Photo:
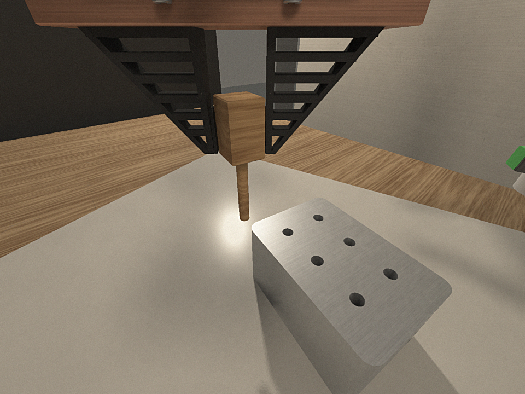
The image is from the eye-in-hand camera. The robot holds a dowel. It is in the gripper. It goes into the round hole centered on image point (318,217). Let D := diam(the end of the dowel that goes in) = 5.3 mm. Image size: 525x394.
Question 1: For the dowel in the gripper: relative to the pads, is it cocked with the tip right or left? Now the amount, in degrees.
0°
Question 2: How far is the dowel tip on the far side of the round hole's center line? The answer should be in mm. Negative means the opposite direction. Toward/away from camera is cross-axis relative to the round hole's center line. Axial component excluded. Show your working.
Tip at [244, 217], round hole at [318, 217]
Gap along the axis ≈ 6.5 mm
Pushed straight in, it lands at [245, 227]
Its miss has a component of 15.8 px to the near side
Scale that way ≈ 1.19 px/mm
Offset = 15.8 / 1.19 = 13.3 mm
Final answer: -13.3
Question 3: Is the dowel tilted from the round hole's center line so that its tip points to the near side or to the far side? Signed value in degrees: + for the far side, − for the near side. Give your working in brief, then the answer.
If it were straight, the dowel would be seen about 50° from end-on
It's seen about 50° from end-on
Its back end leans 50 - 50 = 0°
Final answer: 0
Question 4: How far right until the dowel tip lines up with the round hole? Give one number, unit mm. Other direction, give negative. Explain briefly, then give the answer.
Tip at [244, 217], round hole at [318, 217]
Gap along the axis ≈ 6.5 mm
Pushed straight in, it lands at [245, 227]
Its miss has a component of 72.3 px left
Scale that way ≈ 1.8 px/mm
Offset = 72.3 / 1.8 = 40.2 mm
Final answer: 40.2
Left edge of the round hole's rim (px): [313, 217]
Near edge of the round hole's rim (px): [318, 221]
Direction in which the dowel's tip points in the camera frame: [0.00, 0.82, 0.58]
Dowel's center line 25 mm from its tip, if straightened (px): [242, 176]
